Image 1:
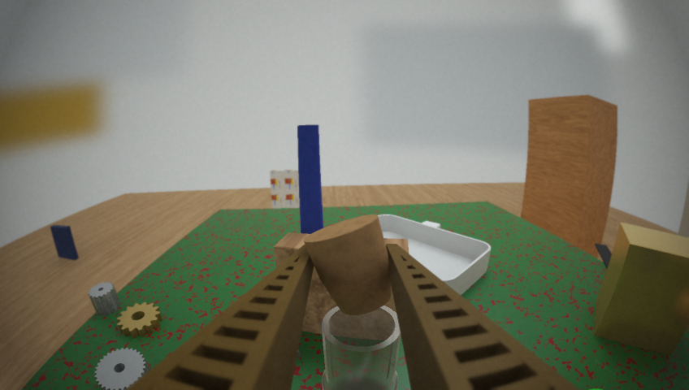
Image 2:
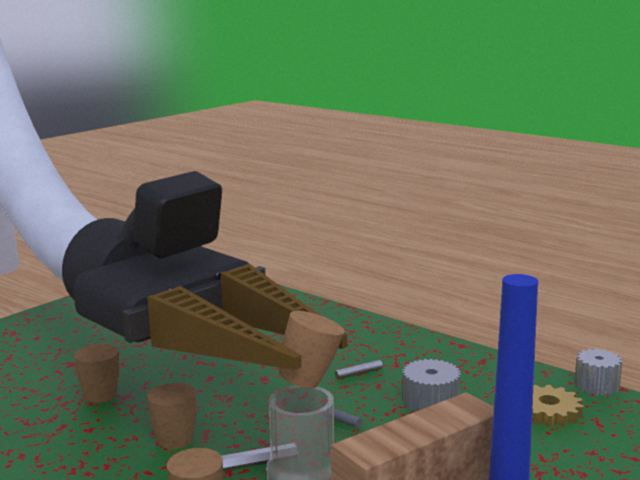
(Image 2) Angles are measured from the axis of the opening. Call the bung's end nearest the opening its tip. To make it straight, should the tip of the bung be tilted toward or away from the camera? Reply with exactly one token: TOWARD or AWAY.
AWAY
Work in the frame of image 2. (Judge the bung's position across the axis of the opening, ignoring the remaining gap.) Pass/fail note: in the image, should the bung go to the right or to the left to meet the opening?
To the right
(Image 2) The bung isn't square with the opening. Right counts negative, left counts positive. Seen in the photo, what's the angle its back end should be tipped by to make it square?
19°
